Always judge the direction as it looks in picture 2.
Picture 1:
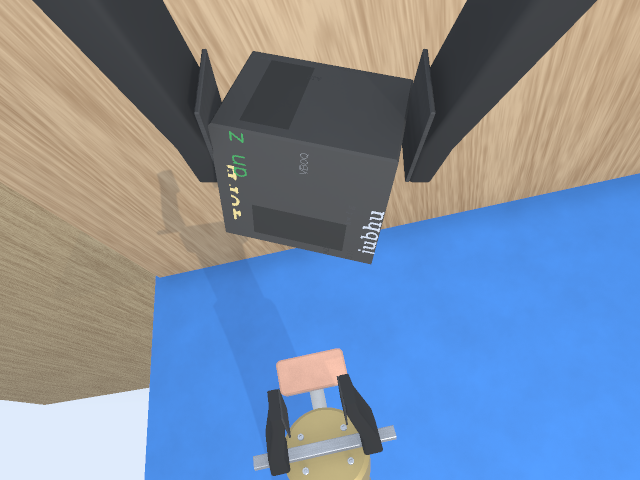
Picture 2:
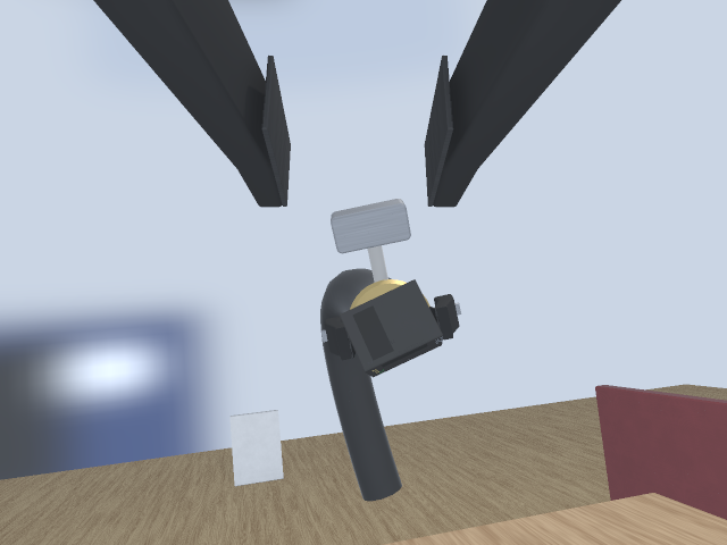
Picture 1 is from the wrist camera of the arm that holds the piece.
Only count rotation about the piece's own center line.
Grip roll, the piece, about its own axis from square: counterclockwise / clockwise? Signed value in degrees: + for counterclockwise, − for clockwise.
13.4
